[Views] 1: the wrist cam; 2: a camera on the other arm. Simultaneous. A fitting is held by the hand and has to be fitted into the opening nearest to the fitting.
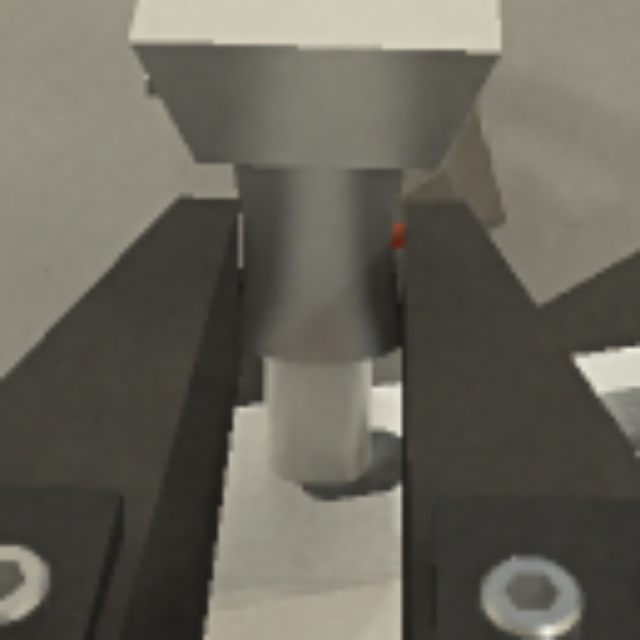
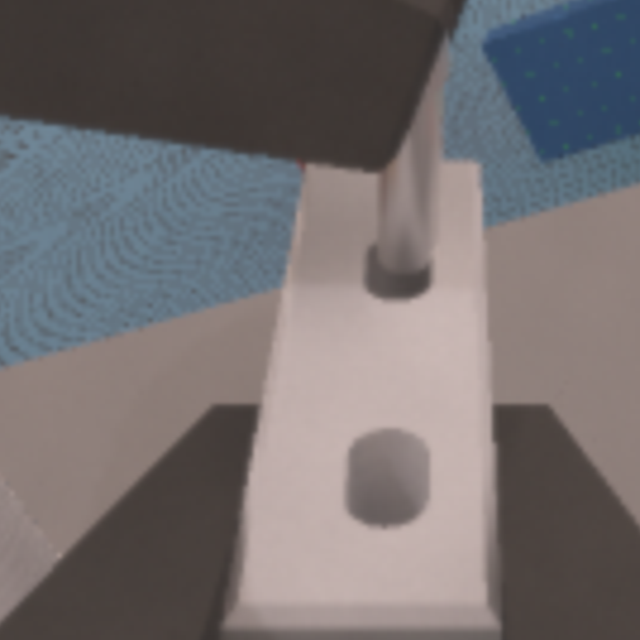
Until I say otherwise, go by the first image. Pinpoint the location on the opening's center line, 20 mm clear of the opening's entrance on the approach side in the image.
(354, 332)

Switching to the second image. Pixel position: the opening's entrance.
(398, 267)

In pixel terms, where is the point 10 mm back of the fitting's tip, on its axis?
(410, 156)

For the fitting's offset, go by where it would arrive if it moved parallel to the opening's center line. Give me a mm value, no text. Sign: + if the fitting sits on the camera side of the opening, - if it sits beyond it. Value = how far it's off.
-3.2

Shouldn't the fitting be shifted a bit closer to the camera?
Yes

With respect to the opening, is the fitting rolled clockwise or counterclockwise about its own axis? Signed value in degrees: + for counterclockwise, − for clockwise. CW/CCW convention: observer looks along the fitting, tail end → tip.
-11

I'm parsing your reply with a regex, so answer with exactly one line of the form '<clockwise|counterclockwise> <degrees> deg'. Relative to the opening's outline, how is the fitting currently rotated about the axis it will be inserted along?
clockwise 11 deg

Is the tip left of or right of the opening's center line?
right

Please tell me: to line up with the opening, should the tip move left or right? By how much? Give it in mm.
1.0 mm left

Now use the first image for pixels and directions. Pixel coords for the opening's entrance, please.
(353, 464)

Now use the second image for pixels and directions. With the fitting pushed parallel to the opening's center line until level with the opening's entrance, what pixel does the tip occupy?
(409, 249)

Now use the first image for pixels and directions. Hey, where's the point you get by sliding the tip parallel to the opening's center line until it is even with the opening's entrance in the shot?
(318, 460)

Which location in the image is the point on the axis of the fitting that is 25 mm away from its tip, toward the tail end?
(318, 283)

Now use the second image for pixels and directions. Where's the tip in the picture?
(409, 247)

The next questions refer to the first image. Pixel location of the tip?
(318, 458)

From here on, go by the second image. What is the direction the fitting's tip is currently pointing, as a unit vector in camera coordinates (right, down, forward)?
[-0.02, 0.92, 0.39]

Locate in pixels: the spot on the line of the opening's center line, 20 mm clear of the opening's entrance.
(395, 77)

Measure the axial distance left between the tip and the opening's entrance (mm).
0.2
